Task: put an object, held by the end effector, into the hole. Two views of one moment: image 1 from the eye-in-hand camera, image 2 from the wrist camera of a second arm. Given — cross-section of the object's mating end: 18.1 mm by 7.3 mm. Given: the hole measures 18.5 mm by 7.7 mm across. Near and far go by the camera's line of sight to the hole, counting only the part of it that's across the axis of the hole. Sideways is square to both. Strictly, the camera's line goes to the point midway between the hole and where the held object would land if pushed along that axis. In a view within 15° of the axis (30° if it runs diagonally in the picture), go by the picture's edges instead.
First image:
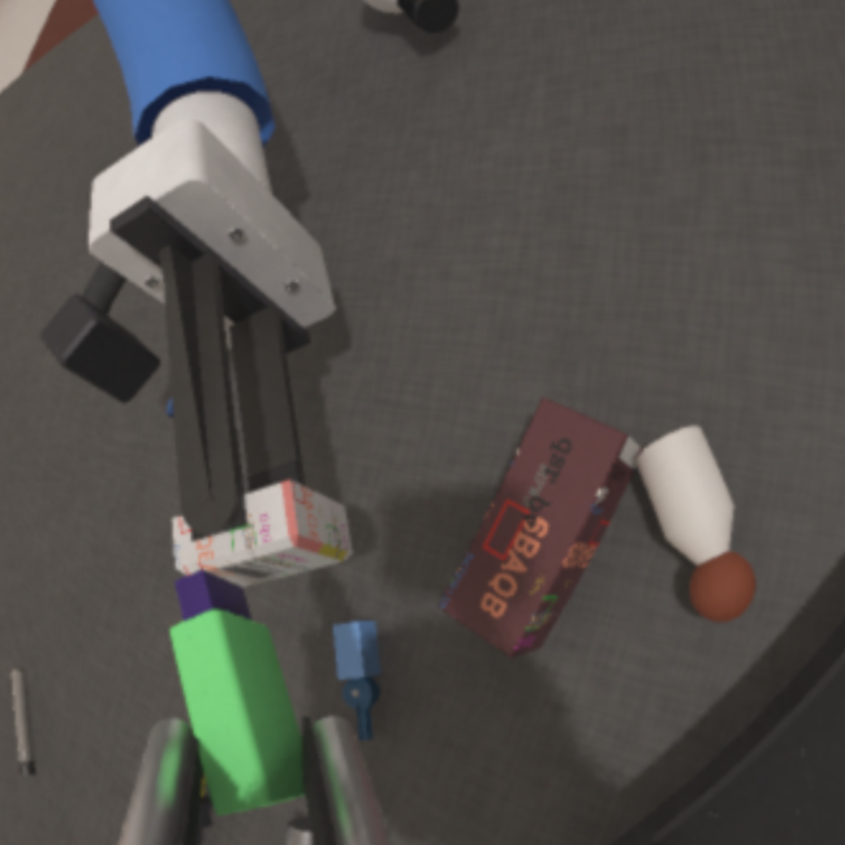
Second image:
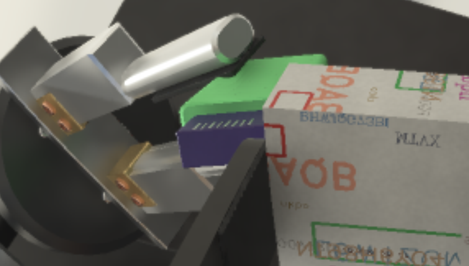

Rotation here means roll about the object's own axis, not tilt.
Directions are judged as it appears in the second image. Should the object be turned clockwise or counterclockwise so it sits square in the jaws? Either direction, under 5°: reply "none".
counterclockwise
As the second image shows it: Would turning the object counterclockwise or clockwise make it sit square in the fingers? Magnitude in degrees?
counterclockwise, 29°
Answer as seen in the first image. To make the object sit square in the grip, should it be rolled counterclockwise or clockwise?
clockwise
